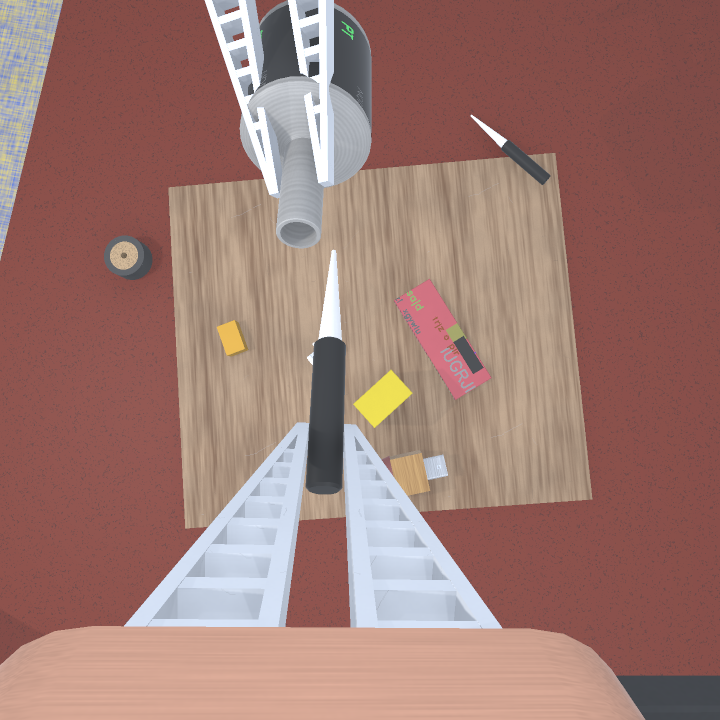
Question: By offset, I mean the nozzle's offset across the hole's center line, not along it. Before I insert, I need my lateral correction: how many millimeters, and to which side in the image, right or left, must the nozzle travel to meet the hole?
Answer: 14.9 mm, left

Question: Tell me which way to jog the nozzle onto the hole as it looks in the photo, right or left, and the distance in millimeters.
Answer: Left, 14.9 millimeters

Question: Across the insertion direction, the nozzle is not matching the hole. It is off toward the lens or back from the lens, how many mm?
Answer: Back from the lens, 4.6 mm.

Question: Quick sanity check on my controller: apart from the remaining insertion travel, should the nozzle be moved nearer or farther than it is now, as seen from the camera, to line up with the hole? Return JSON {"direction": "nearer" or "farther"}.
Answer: {"direction": "nearer"}

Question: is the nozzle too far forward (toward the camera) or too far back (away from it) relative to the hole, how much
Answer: too far back, 4.6 mm

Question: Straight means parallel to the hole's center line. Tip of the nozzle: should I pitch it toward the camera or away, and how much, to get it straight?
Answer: Toward, 2°

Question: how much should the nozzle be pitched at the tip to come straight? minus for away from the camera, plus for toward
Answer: +2°

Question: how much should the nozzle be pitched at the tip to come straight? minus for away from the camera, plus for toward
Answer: +2°
